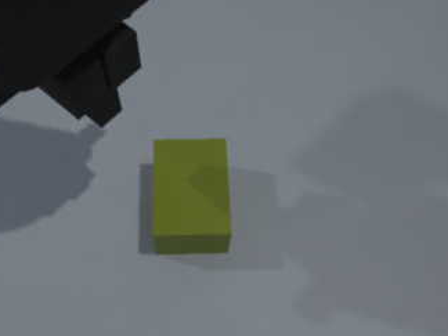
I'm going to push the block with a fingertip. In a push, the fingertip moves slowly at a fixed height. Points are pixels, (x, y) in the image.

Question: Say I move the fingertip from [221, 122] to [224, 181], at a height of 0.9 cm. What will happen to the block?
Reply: It slides, and turns clockwise by about 40° (seen from above).
